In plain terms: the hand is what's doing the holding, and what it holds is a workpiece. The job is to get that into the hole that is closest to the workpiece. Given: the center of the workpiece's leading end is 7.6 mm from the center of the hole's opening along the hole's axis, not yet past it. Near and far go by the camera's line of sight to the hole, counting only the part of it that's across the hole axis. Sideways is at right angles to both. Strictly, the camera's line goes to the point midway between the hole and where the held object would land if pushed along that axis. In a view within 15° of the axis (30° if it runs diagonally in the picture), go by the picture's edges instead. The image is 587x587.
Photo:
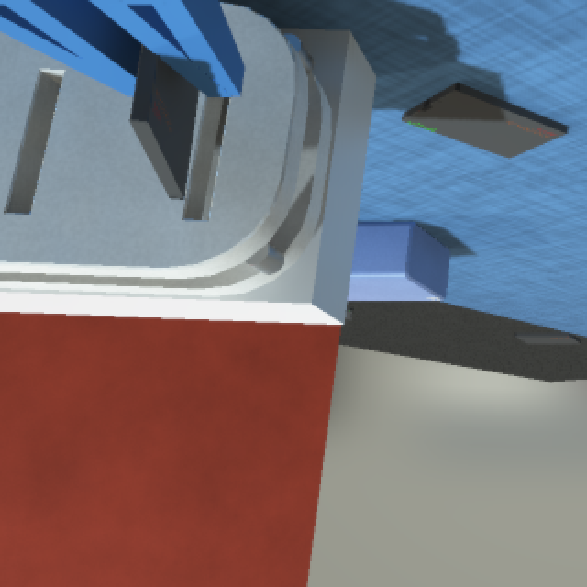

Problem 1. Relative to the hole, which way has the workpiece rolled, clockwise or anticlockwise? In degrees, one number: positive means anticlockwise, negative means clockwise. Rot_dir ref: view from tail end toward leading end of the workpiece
2
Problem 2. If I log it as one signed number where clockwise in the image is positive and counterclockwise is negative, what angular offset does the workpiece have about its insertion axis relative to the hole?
-2°
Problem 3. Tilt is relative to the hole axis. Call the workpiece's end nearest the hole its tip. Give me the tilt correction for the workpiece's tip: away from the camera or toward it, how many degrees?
Toward the camera, 15°
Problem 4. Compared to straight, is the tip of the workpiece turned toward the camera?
No
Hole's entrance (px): (208, 146)
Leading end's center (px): (187, 128)
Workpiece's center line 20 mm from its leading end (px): (167, 74)
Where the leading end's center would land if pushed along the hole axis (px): (208, 146)
